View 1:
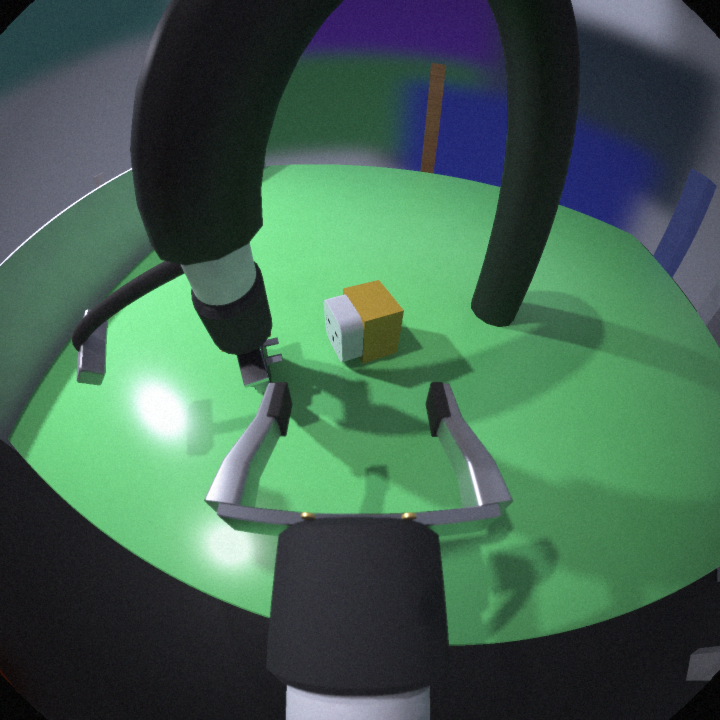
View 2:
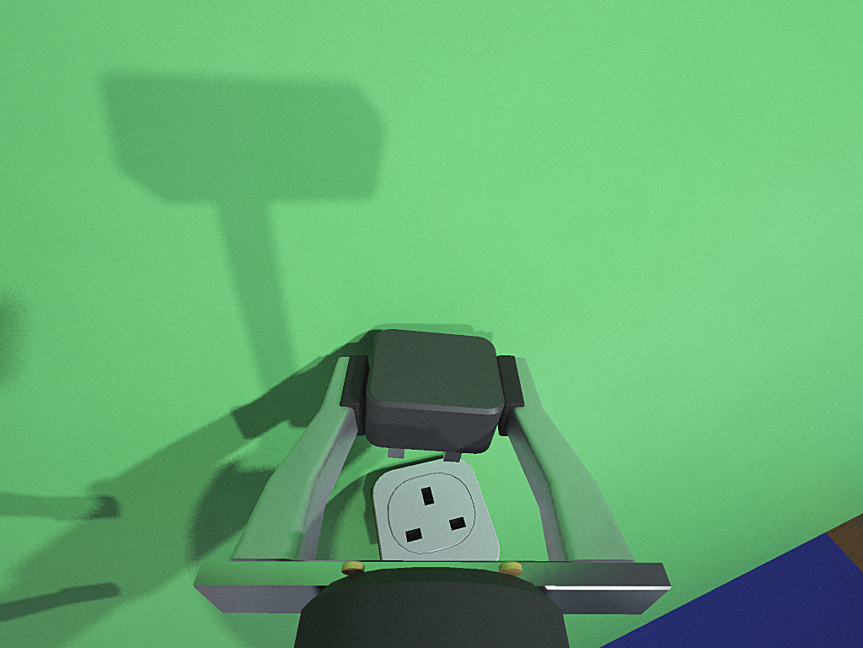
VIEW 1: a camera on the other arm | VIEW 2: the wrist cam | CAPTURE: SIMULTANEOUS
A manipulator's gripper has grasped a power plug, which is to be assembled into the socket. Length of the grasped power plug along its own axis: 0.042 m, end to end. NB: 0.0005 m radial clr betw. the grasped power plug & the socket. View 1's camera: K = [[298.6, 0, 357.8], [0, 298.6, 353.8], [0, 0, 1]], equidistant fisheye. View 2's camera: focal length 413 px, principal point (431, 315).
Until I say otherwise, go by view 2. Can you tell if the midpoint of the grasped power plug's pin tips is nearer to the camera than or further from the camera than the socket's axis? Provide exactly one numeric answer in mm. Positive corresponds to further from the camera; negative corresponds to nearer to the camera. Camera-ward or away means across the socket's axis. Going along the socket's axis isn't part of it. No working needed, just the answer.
3

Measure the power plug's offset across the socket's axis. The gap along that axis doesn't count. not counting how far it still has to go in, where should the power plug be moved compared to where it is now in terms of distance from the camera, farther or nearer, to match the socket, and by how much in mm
nearer, 3 mm

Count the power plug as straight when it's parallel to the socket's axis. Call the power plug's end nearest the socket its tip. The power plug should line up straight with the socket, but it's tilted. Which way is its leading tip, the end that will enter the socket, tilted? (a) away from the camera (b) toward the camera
b

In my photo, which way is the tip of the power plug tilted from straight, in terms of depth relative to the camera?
Toward the camera

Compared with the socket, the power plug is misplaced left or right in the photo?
Left

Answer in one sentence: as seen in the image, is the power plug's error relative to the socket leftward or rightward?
Its error is leftward.

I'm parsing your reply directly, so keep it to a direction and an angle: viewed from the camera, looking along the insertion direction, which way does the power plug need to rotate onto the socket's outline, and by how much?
counterclockwise 14°

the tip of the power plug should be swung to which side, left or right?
right
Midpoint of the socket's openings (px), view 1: (332, 333)
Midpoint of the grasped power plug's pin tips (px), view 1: (281, 353)
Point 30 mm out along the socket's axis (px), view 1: (307, 341)
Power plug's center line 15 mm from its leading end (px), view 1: (267, 356)
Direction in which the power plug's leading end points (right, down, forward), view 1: [0.96, -0.21, 0.20]
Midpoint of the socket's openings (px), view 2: (431, 510)
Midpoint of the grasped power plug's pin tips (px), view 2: (423, 435)
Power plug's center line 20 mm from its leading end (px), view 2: (429, 404)
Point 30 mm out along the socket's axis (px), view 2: (431, 480)
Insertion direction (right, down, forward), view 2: [0.00, 0.76, 0.65]
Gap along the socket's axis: 60 mm
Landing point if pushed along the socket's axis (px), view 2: (425, 503)
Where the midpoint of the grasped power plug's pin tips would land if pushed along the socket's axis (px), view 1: (333, 337)

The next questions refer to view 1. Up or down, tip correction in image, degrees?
Up 5°

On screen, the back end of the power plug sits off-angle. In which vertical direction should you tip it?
Down

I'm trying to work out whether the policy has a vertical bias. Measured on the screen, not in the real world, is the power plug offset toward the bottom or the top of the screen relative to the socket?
Bottom

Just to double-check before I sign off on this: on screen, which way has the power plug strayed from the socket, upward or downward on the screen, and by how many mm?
Downward, 4 mm
